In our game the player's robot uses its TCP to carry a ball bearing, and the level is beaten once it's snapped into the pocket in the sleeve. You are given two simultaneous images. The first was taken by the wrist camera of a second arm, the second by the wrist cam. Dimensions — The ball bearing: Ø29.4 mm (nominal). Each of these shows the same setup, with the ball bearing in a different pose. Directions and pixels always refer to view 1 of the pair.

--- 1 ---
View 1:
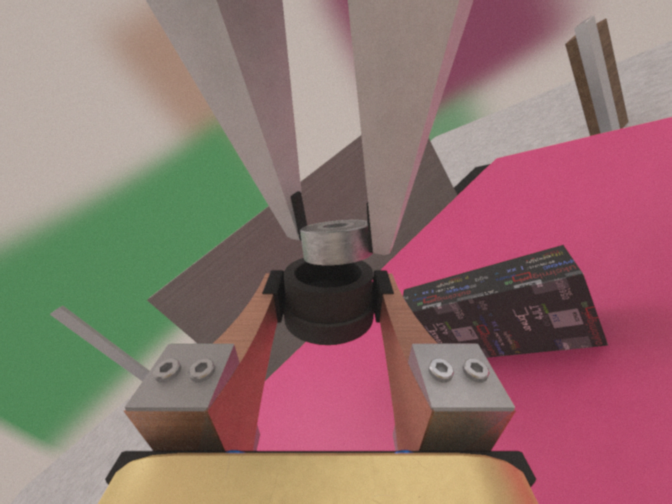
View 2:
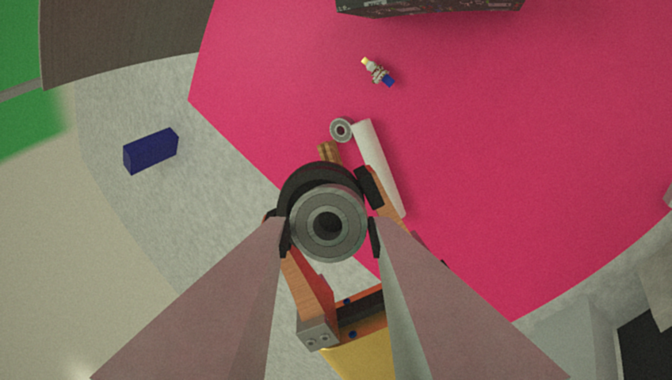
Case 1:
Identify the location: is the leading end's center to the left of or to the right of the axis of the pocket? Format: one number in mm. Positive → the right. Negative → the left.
4.3
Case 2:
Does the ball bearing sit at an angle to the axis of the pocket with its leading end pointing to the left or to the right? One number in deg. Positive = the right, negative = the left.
5
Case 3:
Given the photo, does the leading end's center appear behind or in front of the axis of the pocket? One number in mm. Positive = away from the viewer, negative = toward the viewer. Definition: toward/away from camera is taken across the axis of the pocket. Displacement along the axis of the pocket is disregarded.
-2.2
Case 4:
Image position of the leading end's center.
(338, 254)
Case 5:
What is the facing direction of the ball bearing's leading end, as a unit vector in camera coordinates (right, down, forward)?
[0.10, 0.96, 0.25]

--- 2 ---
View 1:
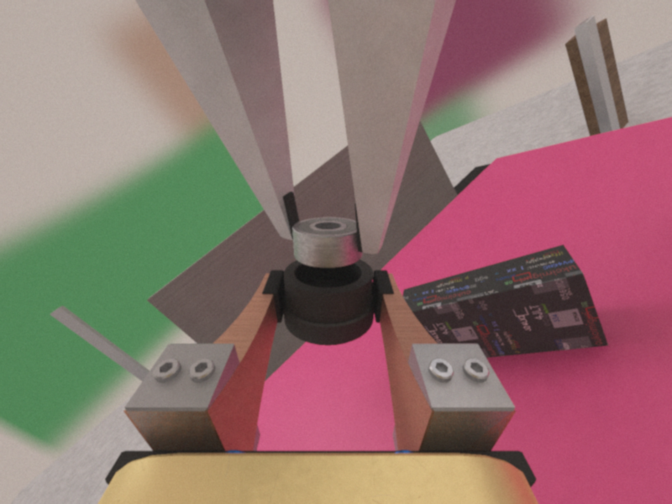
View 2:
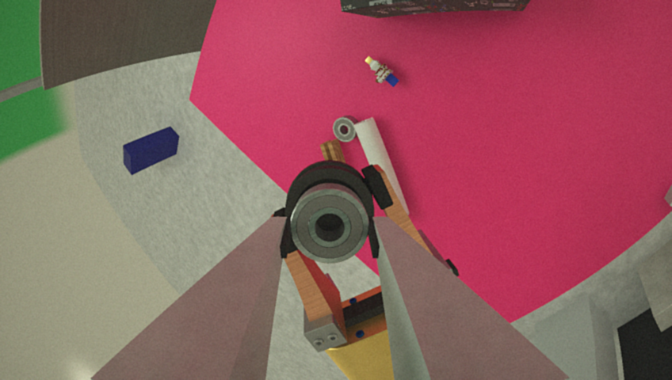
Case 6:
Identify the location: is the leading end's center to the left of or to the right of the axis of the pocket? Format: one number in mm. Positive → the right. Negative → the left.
0.0
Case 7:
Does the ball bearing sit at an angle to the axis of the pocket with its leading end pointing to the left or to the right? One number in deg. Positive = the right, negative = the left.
0
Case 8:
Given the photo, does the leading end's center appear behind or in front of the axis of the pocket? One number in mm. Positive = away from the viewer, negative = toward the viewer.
0.0
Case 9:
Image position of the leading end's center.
(328, 253)
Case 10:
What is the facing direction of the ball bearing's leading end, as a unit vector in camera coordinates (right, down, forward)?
[0.00, 0.93, 0.37]

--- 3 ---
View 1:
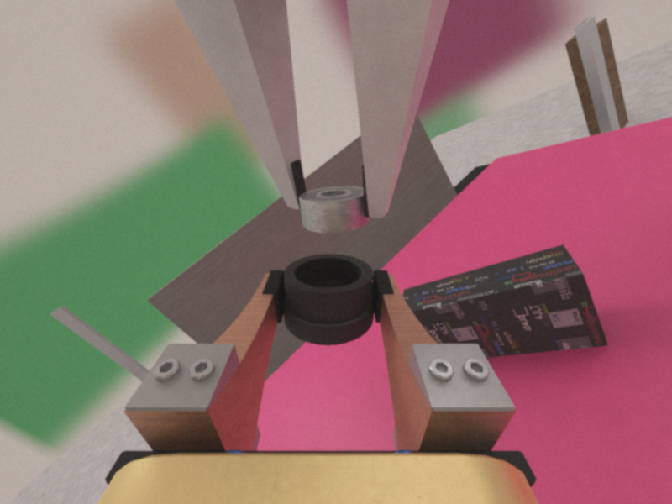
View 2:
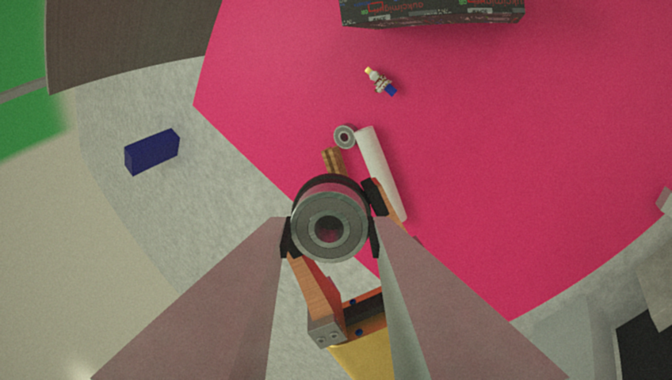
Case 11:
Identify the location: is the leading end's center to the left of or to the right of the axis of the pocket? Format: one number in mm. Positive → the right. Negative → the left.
3.4
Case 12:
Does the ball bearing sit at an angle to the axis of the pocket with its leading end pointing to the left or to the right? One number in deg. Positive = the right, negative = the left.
5
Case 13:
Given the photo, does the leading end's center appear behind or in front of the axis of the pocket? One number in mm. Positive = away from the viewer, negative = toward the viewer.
7.8
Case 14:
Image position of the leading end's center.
(336, 221)
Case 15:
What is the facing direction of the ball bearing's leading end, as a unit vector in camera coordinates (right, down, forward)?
[0.08, 0.90, 0.42]

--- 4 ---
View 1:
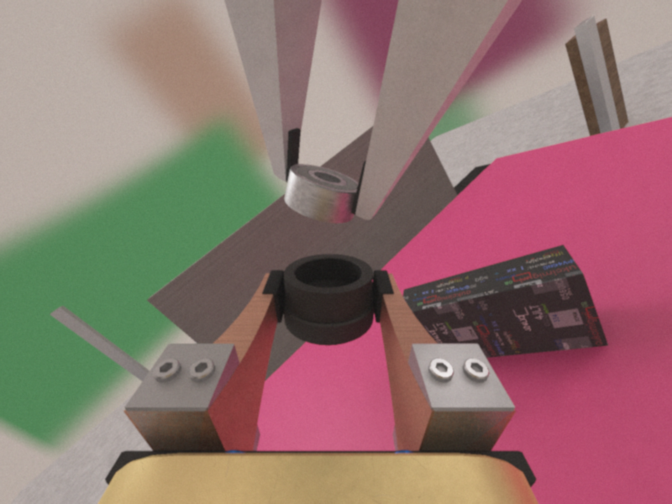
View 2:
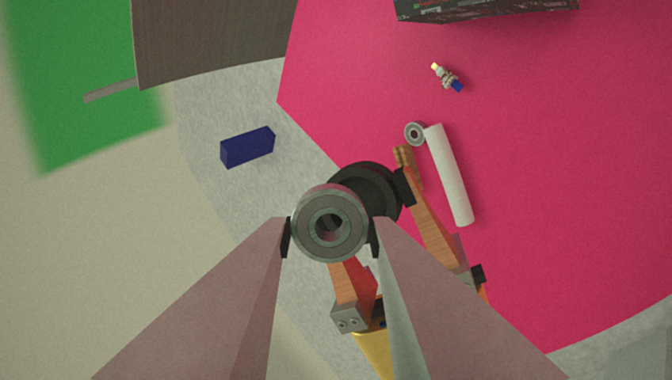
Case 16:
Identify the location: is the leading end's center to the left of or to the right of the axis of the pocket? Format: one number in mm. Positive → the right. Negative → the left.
-3.4
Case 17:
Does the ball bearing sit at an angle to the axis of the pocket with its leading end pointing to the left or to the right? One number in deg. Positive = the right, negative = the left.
-16
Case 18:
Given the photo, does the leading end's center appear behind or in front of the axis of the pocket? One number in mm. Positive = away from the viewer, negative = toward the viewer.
3.3
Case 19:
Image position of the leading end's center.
(319, 206)
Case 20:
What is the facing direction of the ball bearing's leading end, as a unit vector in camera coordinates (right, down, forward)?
[-0.28, 0.82, 0.49]

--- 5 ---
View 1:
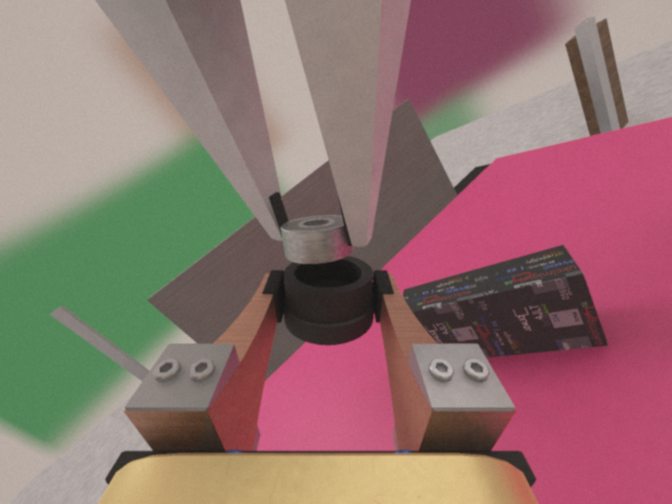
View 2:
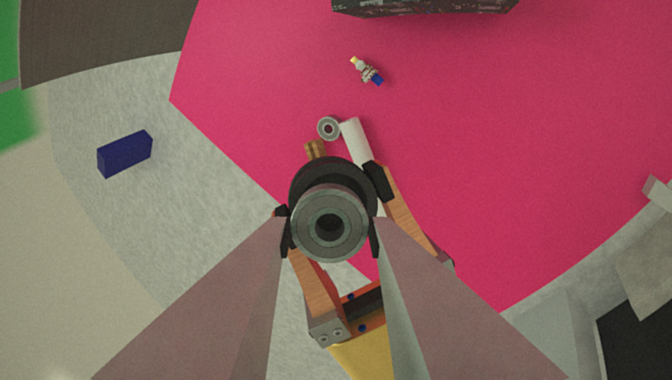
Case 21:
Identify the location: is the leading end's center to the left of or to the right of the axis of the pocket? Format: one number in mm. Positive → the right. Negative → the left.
-3.8
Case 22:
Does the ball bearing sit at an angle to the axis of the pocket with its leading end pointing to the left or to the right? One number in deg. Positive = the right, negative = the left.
5
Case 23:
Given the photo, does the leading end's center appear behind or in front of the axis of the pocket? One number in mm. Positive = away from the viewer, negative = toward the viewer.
-0.4
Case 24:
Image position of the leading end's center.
(319, 250)
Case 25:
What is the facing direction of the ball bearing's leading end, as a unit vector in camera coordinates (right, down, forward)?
[0.08, 0.94, 0.33]
